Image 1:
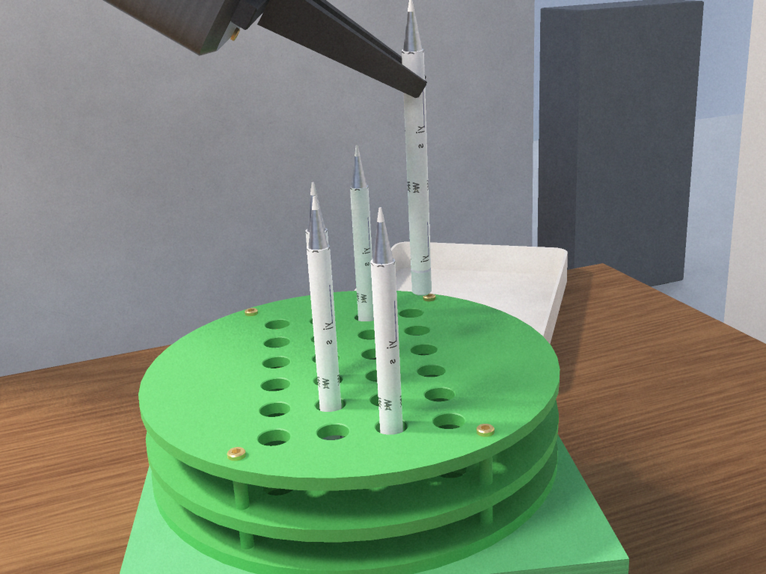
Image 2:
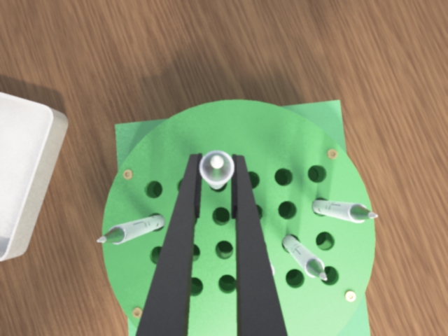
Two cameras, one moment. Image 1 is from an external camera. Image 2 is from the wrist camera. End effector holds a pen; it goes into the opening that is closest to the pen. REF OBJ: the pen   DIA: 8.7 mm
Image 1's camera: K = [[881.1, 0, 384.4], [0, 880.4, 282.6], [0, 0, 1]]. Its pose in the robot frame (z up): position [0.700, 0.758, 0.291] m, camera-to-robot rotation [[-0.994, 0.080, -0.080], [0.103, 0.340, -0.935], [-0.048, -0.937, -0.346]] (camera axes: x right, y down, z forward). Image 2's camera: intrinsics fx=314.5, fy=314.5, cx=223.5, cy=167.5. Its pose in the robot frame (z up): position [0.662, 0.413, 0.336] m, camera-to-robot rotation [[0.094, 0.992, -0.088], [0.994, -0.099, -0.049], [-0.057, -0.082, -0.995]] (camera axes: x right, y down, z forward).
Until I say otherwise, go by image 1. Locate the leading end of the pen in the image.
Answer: (421, 292)
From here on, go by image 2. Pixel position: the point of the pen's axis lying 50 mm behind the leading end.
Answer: (216, 177)
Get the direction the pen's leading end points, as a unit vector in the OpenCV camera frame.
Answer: [-0.02, 0.08, 1.00]
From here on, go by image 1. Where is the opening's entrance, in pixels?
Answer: (423, 349)
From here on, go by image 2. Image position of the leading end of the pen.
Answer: (216, 181)
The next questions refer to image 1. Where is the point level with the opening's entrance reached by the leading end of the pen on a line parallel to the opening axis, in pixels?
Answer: (423, 350)
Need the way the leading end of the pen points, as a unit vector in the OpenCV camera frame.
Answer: [0.05, 0.91, 0.42]
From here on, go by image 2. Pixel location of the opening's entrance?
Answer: (217, 183)
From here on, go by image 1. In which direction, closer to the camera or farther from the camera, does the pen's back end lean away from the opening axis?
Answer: Closer
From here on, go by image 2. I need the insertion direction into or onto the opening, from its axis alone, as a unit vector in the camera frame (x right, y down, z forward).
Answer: [0.06, 0.08, 0.99]
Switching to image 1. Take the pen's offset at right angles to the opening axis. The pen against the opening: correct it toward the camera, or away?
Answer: away
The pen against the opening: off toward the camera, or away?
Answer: toward the camera
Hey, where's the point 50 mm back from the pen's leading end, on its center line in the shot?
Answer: (417, 184)
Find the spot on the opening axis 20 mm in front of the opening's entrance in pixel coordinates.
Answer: (422, 308)
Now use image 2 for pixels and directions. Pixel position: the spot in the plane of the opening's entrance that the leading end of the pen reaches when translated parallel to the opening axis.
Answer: (219, 183)
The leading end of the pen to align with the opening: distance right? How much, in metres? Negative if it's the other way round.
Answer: -0.0013
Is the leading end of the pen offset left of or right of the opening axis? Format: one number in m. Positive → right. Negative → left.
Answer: 0.0013
